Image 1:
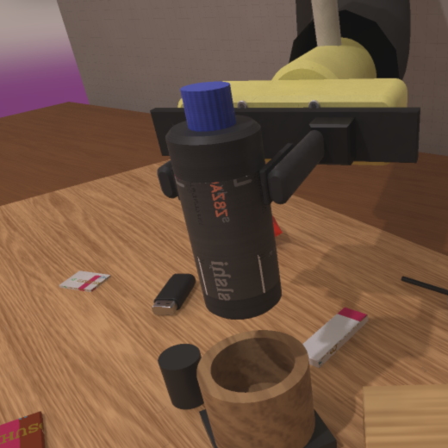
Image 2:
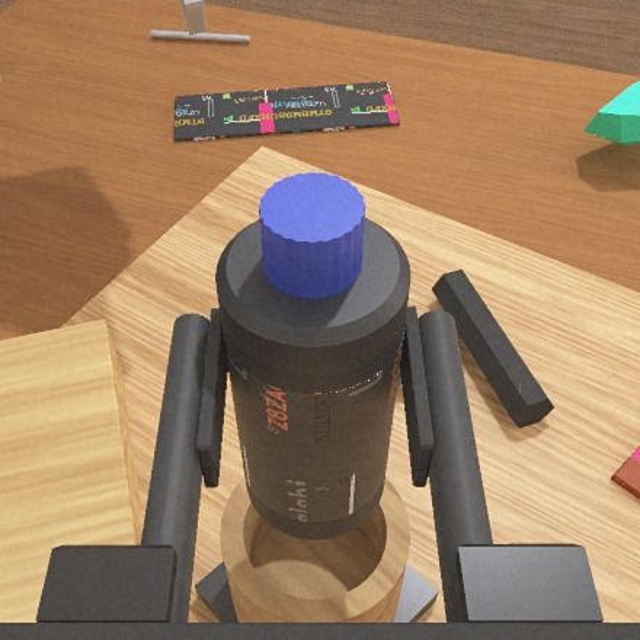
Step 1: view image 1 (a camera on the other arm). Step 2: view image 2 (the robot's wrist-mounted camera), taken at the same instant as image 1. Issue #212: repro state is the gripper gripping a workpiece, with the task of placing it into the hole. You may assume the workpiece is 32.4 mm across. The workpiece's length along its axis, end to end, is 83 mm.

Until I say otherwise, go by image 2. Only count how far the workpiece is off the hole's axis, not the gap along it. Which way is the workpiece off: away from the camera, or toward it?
toward

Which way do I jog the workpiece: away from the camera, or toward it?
away

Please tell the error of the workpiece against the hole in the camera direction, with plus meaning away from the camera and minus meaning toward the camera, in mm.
-3.2 mm
